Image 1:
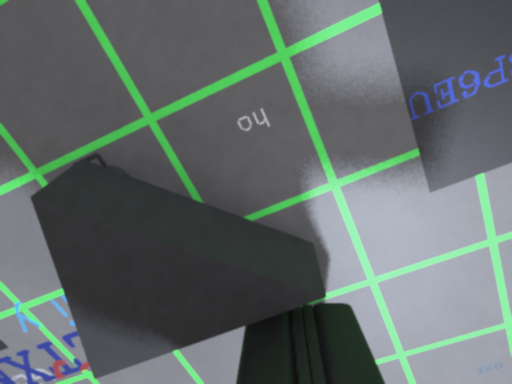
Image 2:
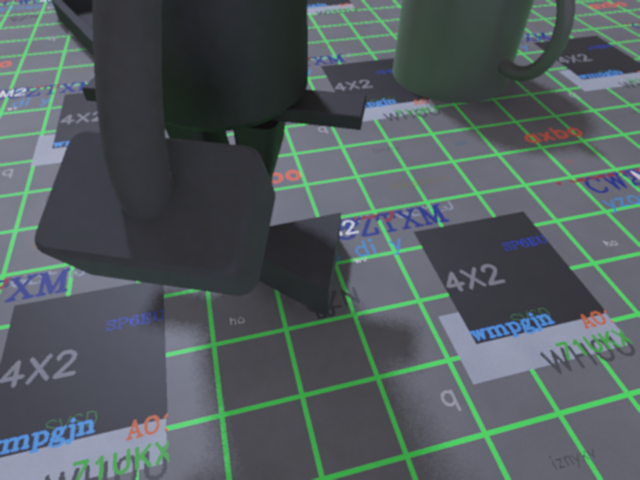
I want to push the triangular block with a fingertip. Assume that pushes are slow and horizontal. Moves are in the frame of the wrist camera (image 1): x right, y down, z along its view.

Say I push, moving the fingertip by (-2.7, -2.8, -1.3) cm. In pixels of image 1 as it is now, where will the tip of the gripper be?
(178, 231)

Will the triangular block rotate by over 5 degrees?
Yes
